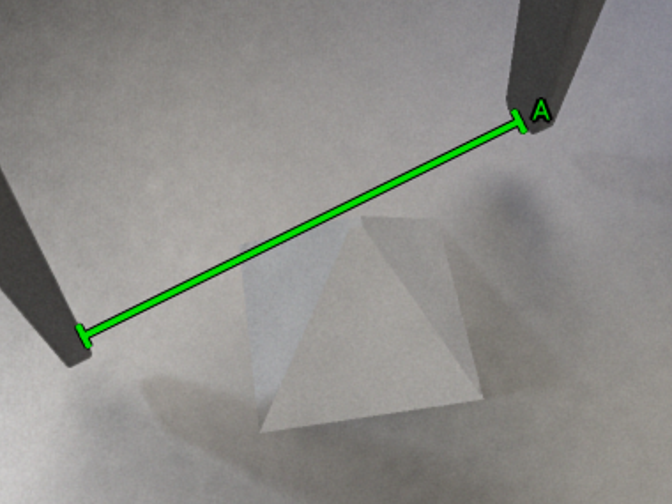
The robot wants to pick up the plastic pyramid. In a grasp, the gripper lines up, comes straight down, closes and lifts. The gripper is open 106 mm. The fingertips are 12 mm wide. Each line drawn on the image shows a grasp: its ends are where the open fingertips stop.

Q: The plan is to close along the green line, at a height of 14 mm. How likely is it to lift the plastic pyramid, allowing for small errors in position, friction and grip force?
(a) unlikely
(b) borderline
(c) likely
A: a
